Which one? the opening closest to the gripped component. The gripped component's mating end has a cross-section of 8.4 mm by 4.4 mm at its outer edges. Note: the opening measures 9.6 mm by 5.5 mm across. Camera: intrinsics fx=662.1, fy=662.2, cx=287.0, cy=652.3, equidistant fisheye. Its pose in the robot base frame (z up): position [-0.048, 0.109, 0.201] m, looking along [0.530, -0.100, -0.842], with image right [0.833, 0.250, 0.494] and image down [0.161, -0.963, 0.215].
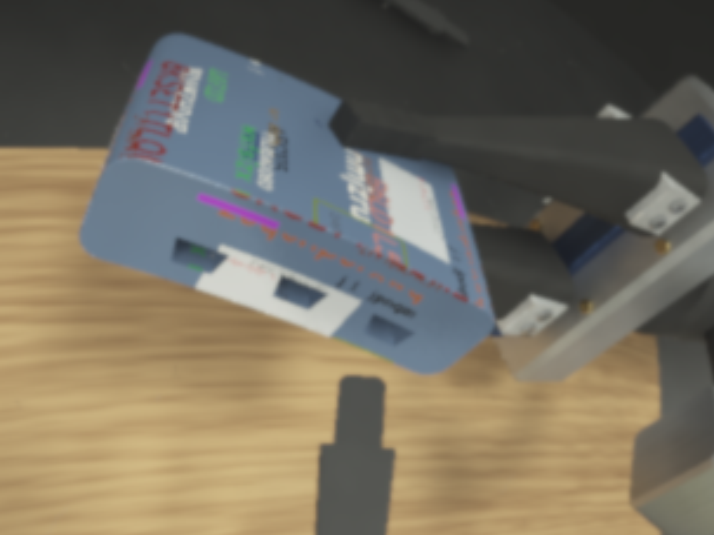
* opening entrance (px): (386, 331)
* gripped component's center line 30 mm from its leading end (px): (351, 530)
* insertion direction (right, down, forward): [0.01, -0.96, 0.28]
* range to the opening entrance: 13.0 cm
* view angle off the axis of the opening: 46°
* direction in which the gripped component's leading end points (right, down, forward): [0.11, -0.97, 0.21]
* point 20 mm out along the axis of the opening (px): (395, 413)
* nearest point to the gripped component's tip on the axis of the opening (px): (391, 376)
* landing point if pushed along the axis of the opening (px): (359, 336)
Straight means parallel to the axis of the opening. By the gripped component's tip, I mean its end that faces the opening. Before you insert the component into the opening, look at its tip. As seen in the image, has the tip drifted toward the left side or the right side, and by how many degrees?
The right side, 7 degrees
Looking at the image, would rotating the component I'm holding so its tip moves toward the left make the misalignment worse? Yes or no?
No
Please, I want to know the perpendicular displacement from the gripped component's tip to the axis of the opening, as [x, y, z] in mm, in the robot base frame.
[3.3, 1.8, 3.7]
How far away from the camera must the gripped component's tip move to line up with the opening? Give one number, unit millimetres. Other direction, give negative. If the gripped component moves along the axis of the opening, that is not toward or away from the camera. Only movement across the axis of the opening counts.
-1
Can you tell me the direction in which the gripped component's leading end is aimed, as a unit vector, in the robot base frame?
[0.04, 0.94, -0.33]
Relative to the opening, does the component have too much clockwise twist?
No.
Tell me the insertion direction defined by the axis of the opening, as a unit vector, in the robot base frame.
[0.00, 0.90, -0.44]
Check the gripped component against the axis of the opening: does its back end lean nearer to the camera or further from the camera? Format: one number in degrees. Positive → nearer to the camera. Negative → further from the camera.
-3
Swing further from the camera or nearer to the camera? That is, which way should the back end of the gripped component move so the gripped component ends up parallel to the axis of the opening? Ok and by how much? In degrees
nearer, 3°
